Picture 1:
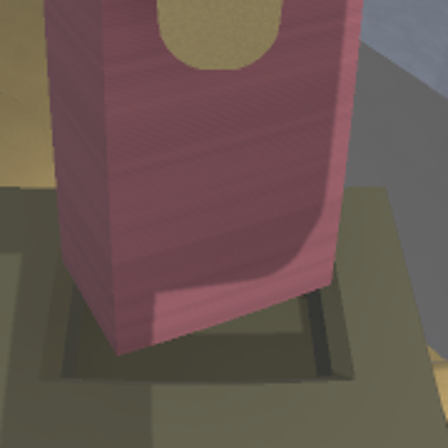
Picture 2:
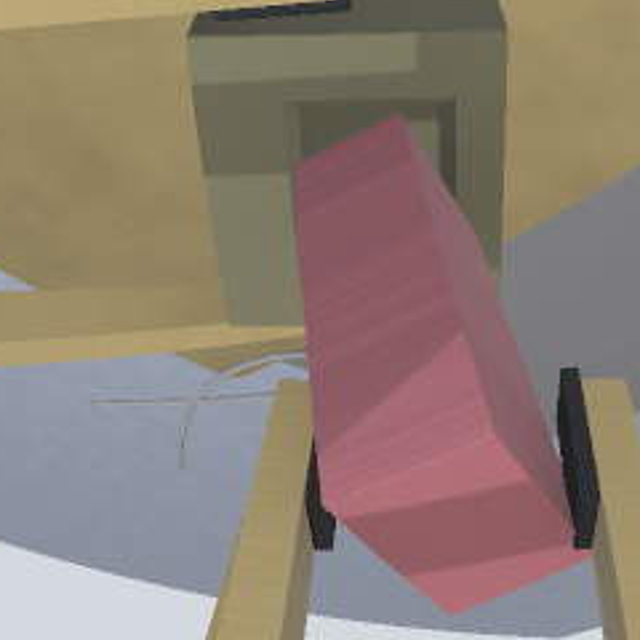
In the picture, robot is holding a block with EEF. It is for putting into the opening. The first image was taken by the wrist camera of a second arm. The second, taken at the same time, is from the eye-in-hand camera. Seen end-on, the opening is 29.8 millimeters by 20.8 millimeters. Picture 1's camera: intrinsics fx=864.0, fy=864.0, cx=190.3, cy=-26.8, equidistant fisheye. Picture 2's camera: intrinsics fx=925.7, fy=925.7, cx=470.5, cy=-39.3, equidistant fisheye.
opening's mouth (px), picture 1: (196, 299)
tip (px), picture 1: (194, 274)

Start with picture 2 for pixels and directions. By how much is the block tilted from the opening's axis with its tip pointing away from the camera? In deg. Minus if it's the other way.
0
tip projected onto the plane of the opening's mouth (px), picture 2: (388, 197)
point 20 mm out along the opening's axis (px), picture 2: (372, 281)
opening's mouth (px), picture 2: (373, 198)
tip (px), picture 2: (389, 203)

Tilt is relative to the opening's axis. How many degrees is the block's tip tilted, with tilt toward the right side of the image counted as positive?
-7°

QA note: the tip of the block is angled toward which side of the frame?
Left
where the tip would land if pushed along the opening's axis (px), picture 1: (194, 284)
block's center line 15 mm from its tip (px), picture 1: (196, 169)
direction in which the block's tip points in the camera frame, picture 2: [-0.20, -0.33, 0.92]

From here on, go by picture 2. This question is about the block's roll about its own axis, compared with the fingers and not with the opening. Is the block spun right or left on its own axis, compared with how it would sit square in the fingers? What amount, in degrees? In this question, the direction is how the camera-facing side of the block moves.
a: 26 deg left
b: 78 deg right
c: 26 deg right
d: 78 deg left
a

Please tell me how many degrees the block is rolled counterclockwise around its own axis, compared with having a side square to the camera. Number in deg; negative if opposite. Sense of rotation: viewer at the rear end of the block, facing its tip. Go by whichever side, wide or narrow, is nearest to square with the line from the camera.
17

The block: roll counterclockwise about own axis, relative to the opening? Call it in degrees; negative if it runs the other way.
26

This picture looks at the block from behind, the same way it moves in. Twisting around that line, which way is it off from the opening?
Counterclockwise.
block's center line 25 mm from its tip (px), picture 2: (414, 312)
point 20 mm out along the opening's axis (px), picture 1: (197, 170)
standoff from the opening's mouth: 1.8 mm

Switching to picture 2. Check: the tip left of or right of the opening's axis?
right

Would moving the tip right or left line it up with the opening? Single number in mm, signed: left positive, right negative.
2.3

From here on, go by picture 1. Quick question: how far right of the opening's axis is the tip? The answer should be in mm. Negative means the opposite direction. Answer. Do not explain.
-0.2
